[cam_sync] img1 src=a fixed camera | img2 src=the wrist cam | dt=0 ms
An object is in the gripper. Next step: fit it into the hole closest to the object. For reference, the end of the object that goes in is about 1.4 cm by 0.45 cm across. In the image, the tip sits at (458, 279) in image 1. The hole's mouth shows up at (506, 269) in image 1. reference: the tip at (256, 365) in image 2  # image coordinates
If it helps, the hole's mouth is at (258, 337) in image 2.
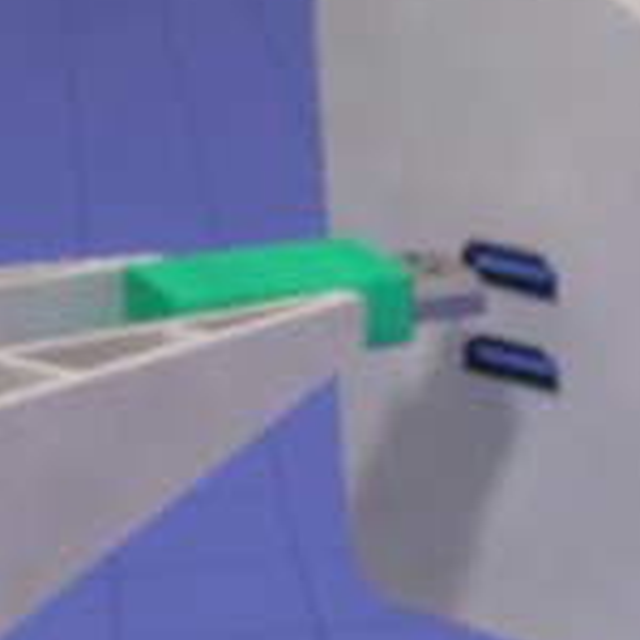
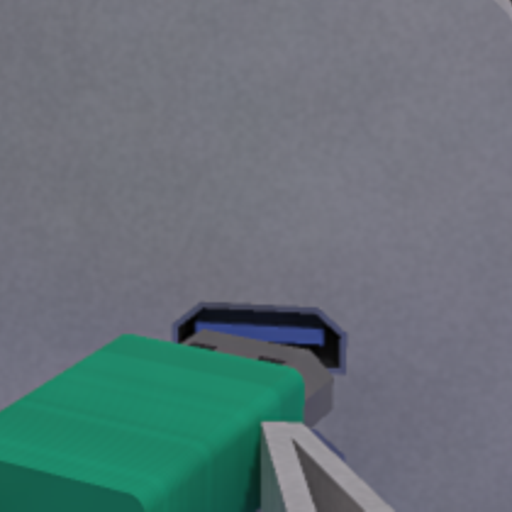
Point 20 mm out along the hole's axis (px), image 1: (384, 310)
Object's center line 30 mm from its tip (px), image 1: (201, 312)
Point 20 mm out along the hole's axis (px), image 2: (248, 433)
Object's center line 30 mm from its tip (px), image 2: (79, 499)
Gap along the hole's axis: 8.3 mm
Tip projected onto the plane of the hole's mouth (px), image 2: (260, 328)
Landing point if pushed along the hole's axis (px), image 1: (507, 262)
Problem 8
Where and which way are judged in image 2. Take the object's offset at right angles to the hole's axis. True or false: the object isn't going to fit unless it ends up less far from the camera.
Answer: False
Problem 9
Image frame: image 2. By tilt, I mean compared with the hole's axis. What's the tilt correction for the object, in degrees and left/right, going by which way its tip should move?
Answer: 22° left
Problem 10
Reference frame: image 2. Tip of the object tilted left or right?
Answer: Right
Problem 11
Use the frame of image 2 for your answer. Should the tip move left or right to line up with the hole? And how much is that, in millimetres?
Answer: Left, 0.1 mm
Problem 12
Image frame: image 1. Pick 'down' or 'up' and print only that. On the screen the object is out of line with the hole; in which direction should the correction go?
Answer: down
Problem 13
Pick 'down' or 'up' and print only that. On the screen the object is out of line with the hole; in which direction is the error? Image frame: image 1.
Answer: up
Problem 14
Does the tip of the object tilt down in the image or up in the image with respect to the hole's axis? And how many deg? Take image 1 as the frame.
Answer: Down, 10 degrees
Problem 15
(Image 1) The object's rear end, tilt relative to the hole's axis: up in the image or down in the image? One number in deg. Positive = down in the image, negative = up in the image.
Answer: -10
